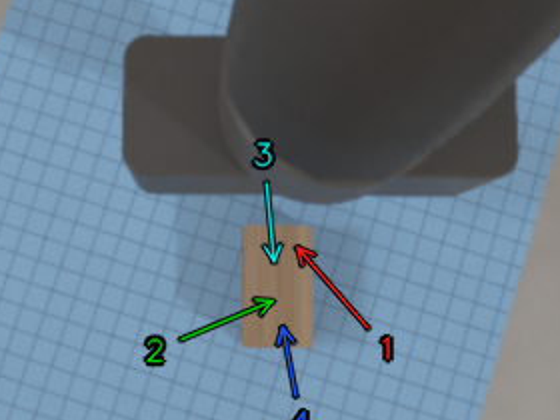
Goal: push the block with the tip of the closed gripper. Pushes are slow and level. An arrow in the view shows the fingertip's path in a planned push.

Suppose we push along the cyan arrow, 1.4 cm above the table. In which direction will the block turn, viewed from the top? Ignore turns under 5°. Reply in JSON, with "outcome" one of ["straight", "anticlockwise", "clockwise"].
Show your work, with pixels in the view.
The push goes from (266, 182) to (274, 261).
In the view, it goes mostly down.
The center of mass is at (275, 286).
The push's line passes through the center of mass.
Pushing down, through the center of mass, slides it with almost no turn.
Answer: {"outcome": "straight"}
